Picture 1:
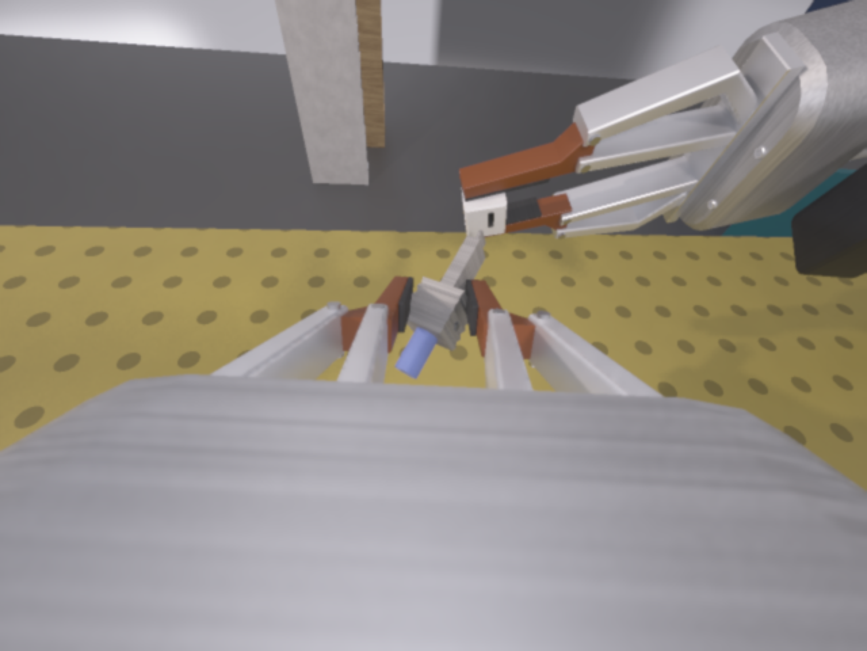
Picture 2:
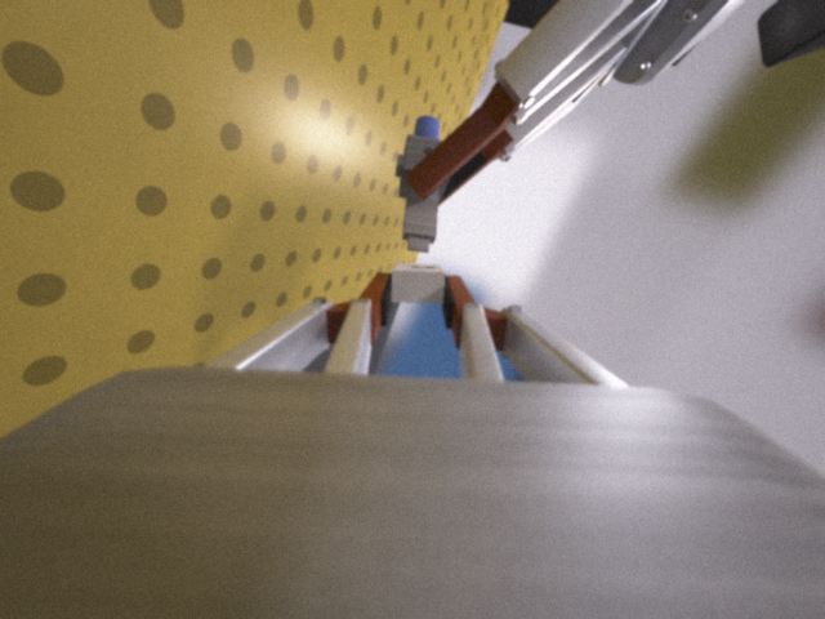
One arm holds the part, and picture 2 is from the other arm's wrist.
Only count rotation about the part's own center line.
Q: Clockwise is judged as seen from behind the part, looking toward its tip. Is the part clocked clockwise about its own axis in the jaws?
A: No

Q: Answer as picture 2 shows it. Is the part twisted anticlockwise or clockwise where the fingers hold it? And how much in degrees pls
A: 19 degrees clockwise
